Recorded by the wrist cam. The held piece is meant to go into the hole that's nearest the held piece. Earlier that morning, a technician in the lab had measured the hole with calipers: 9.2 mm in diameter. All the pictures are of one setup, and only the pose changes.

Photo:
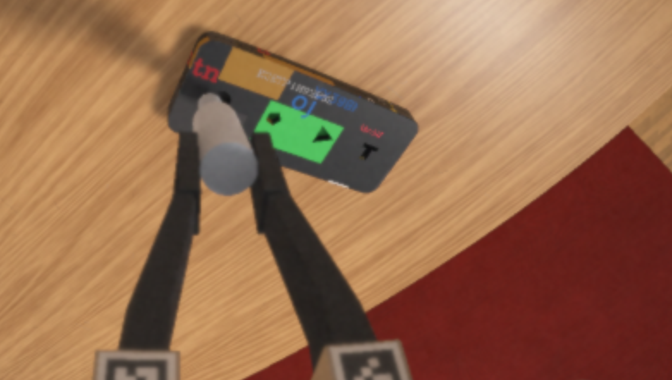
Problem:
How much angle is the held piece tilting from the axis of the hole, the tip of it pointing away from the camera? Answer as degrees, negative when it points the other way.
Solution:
15
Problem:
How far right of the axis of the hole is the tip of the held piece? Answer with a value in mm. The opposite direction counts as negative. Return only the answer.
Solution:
-5.2
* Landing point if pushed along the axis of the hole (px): (208, 100)

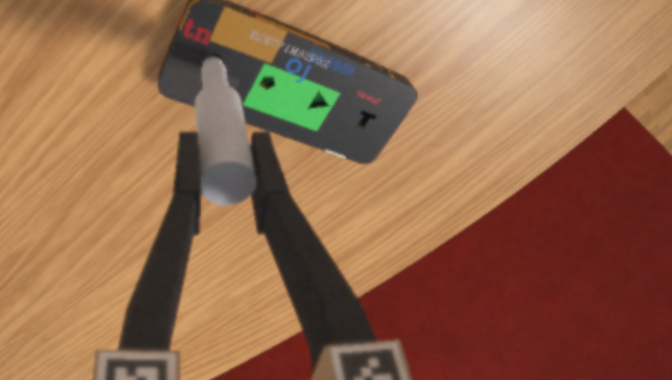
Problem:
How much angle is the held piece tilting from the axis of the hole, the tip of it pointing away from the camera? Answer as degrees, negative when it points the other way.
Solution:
0
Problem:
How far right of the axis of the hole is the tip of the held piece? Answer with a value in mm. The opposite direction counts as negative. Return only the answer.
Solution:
0.0
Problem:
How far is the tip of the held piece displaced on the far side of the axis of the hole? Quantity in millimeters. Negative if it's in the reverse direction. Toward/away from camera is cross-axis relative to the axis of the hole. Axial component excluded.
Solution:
0.0
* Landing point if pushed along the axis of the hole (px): (212, 62)

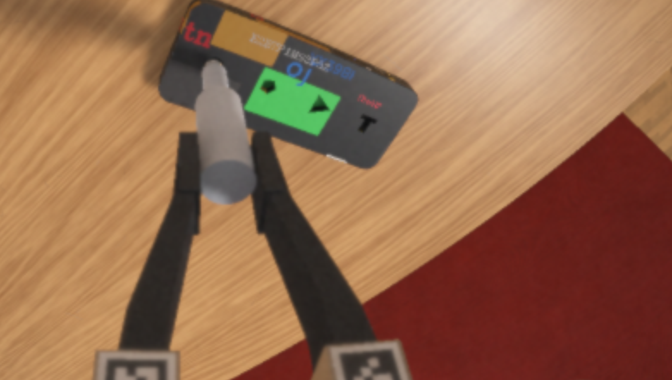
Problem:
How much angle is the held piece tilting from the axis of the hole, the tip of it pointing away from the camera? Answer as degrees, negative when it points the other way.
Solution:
0
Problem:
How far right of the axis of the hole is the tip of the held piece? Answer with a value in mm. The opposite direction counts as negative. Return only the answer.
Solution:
0.0
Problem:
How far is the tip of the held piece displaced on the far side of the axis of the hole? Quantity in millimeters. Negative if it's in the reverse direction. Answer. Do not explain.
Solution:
0.3
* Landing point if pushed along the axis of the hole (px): (213, 67)

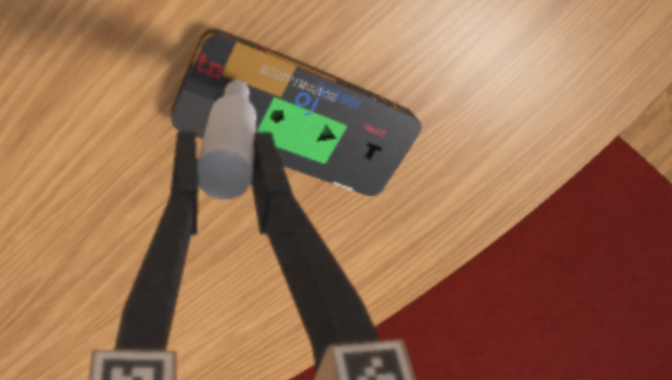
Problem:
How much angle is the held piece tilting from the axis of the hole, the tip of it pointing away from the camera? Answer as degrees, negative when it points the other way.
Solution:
6
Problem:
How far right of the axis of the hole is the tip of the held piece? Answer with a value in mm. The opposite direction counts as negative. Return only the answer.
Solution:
6.5
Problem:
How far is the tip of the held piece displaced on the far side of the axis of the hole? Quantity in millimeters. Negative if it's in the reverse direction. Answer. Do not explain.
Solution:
-4.2
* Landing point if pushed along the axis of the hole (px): (236, 85)
